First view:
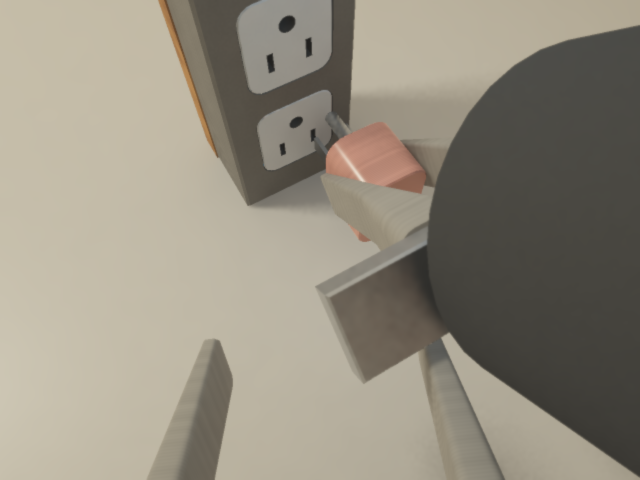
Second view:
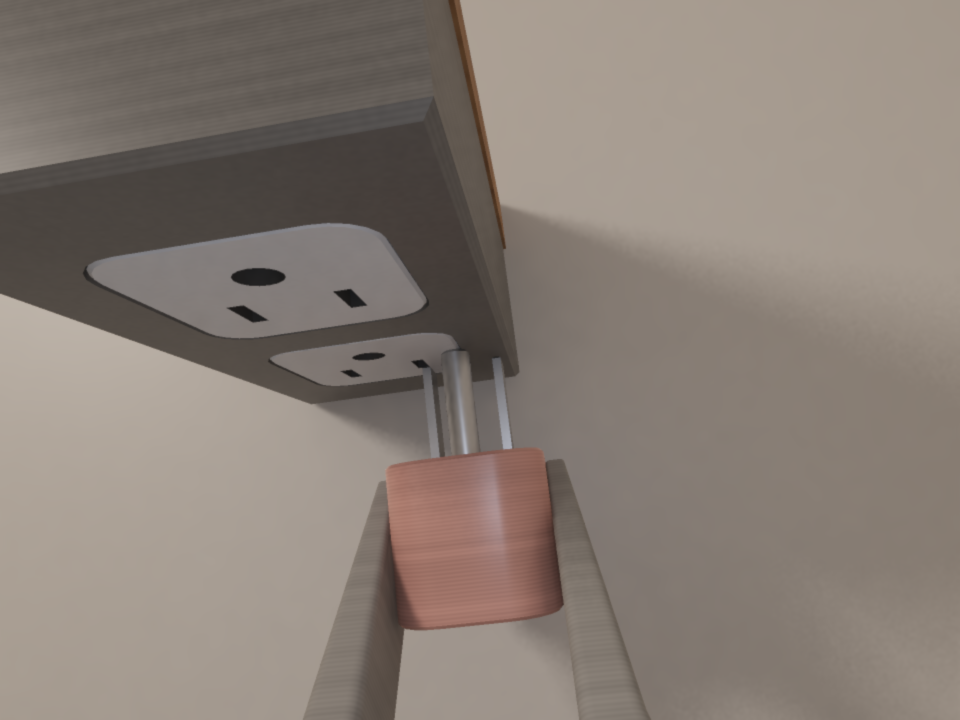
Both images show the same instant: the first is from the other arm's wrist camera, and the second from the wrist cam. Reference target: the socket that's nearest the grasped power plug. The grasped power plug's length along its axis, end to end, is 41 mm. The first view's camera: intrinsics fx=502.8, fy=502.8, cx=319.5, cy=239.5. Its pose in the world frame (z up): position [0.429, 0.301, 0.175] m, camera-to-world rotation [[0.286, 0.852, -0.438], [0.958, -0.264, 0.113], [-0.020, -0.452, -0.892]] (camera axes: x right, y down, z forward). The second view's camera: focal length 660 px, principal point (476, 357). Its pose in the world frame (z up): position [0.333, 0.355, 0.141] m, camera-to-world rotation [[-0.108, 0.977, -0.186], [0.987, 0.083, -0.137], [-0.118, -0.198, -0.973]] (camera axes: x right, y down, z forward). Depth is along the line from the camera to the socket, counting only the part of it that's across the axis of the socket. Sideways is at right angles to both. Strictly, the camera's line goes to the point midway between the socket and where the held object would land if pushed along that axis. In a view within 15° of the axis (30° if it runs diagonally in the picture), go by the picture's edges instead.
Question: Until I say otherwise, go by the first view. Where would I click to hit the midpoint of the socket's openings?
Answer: (297, 133)
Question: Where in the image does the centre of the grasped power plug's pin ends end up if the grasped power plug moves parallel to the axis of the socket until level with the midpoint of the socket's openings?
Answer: (329, 126)
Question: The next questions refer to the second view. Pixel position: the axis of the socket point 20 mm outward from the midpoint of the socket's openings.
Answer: (388, 481)
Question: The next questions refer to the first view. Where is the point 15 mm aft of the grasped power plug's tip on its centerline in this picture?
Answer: (351, 154)
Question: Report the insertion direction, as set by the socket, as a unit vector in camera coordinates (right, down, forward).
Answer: [-0.49, -0.77, 0.40]
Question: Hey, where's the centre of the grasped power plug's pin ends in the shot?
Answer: (330, 126)
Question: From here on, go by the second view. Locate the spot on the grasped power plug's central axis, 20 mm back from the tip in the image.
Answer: (472, 473)
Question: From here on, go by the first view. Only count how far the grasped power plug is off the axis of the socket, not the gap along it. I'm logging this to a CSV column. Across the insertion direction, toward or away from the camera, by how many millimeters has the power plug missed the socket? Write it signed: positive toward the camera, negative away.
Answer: -9
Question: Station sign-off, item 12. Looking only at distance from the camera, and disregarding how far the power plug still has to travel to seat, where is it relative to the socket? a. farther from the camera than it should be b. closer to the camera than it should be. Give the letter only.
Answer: a
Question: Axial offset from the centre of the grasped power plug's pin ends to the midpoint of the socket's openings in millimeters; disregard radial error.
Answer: 0 mm
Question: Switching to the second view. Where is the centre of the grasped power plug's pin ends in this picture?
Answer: (459, 358)
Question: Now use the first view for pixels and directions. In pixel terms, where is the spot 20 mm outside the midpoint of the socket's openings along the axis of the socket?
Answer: (325, 173)
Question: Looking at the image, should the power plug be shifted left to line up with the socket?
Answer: Yes
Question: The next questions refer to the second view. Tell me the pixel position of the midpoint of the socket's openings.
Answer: (378, 363)
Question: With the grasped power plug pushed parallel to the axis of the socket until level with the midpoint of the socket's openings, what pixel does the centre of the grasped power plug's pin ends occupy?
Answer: (459, 357)
